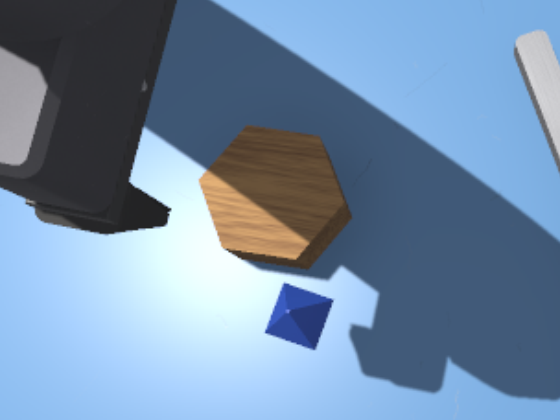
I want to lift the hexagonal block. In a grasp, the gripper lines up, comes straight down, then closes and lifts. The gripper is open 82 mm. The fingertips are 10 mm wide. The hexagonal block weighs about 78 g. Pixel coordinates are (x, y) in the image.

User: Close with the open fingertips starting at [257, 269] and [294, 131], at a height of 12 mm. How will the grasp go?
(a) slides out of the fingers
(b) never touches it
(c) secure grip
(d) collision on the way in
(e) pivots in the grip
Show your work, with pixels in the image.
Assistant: Way in: clear.
The fingers overlap it by 20 mm from their tips.
Width at the pads: 68 mm
Once gripped, the pads press on it head-on.
Weight: about 78 g
Center of mass: [278, 199], 3 mm horizontally from the middle of where it's gripped
The pads can hold that.
Answer: c
